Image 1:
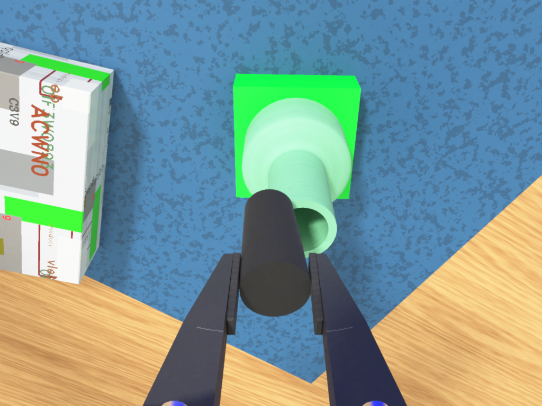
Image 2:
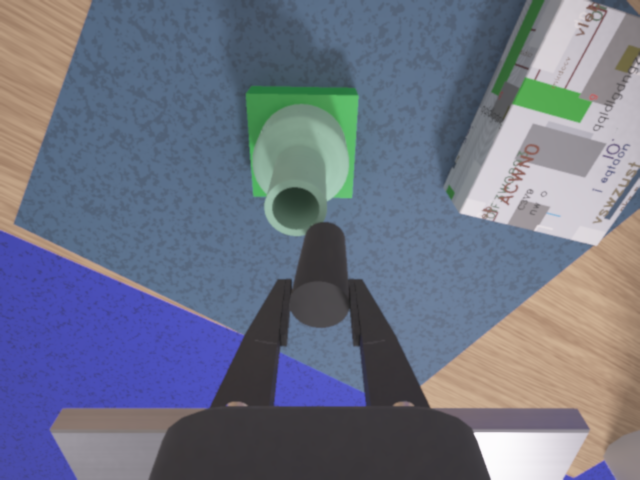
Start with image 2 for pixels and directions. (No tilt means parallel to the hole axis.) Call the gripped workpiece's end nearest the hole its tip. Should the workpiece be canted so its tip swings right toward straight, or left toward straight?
Left
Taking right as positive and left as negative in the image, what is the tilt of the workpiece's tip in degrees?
3.1°
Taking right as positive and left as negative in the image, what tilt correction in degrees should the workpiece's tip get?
-3.1°
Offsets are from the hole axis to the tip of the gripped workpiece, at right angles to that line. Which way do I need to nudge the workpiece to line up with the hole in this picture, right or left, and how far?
Left, 12.5 mm
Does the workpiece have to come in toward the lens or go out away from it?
in
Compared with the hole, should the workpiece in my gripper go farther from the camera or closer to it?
It should go closer to the camera.
